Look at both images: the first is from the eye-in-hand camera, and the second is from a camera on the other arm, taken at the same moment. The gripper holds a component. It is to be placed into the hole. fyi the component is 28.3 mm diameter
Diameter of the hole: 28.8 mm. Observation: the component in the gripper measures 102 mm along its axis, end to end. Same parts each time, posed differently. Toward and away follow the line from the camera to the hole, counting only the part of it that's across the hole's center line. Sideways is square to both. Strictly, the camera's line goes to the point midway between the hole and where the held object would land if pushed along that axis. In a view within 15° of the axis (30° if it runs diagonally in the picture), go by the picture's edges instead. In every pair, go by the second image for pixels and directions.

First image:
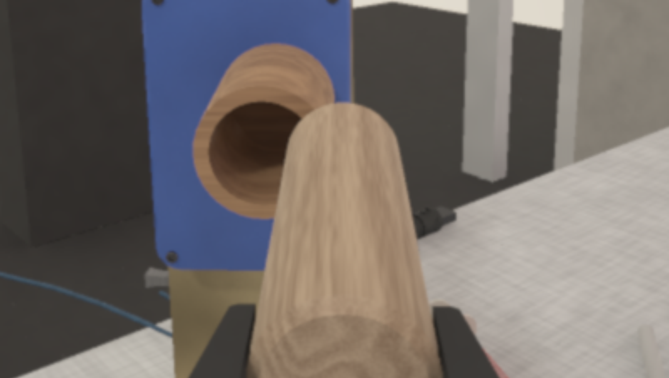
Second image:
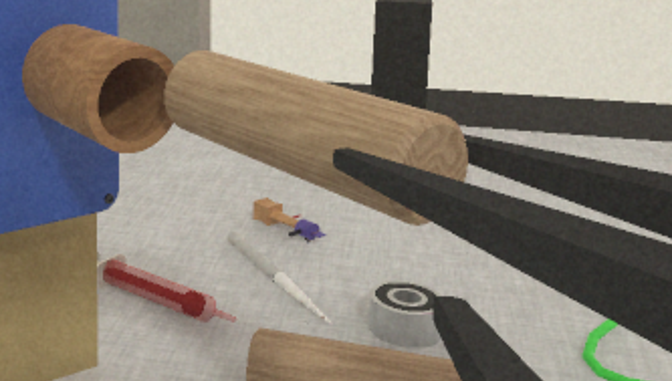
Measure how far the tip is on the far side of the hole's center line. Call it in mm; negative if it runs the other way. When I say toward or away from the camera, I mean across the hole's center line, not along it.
18.4

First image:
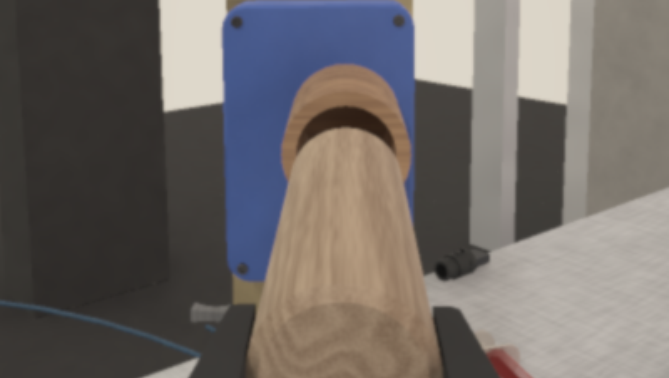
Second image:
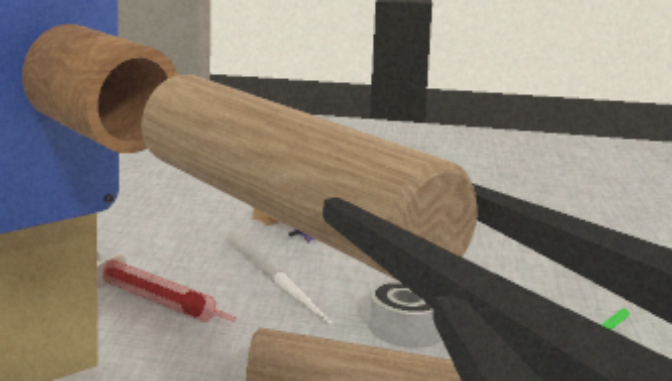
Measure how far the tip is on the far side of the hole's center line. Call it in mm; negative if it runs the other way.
-0.1
